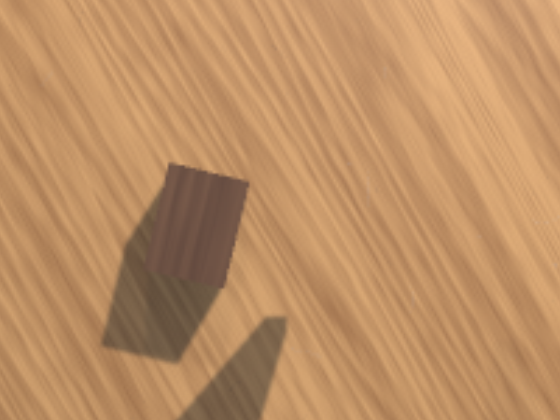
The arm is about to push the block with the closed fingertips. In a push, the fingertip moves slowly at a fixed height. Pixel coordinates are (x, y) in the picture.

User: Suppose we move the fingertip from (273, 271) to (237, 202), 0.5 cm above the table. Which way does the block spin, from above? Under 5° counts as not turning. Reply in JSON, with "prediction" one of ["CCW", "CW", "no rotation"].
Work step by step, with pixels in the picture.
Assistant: In the picture, it goes mostly up.
The center of mass is at (197, 227).
The push's line passes right of the center of mass.
Pushing up, right of the center of mass, turns it counterclockwise.
Answer: {"prediction": "CCW"}
